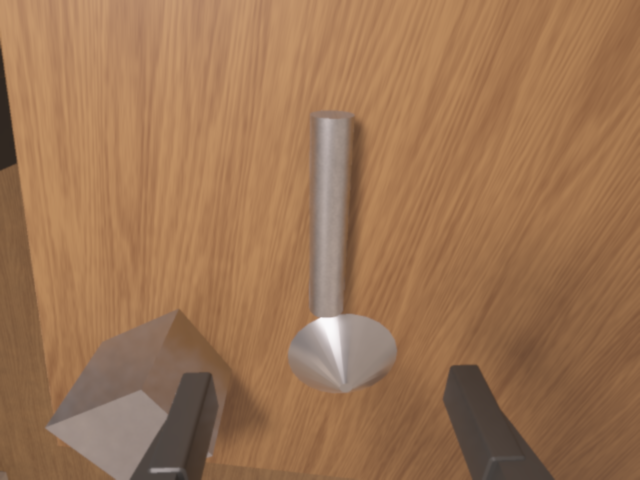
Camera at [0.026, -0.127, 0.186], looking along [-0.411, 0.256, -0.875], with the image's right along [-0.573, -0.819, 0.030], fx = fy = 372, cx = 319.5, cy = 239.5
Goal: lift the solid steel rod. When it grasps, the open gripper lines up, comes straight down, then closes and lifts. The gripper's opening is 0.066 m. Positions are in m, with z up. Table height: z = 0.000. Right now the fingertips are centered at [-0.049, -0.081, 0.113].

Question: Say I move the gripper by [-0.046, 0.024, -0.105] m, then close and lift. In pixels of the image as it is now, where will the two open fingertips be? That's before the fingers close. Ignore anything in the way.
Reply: [276, 301] and [385, 298]

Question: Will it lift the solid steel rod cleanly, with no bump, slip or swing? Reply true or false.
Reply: true
